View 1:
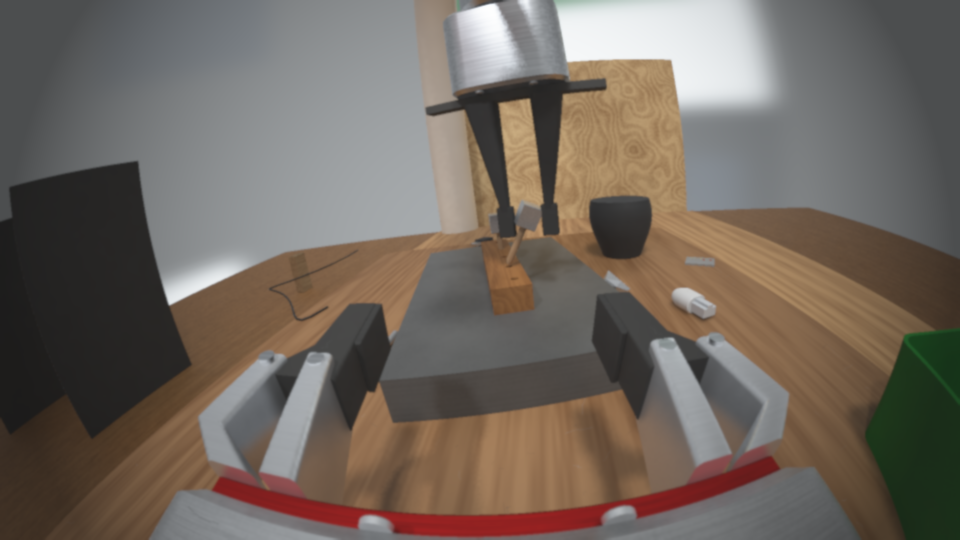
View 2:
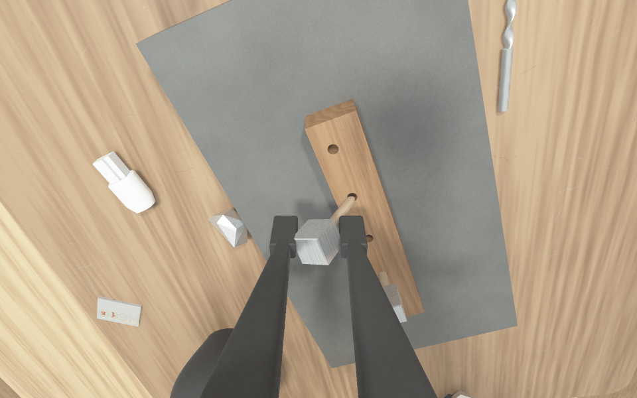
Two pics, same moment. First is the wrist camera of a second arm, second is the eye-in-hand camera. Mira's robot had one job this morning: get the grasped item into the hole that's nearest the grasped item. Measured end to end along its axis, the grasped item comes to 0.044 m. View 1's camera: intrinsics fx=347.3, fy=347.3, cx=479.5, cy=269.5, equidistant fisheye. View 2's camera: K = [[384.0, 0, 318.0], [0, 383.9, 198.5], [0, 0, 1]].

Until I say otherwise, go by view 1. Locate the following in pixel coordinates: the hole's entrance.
[508, 266]
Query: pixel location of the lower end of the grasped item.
[508, 263]
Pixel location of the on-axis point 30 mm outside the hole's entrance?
[504, 224]
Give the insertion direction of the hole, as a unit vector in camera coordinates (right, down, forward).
[0.13, 0.95, 0.28]
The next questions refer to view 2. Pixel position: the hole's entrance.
[352, 197]
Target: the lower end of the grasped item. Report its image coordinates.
[352, 198]
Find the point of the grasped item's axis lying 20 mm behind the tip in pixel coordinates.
[334, 220]
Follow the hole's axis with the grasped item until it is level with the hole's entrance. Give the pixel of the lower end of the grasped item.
[352, 196]
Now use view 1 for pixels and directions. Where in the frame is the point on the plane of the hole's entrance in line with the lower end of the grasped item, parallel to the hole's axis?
[508, 266]
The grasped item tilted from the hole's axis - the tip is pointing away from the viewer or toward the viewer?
away
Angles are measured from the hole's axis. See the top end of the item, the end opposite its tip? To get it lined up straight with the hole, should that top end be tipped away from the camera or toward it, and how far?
Away from the camera, 6 degrees.
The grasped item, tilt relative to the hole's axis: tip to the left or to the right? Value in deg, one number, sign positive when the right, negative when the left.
-27
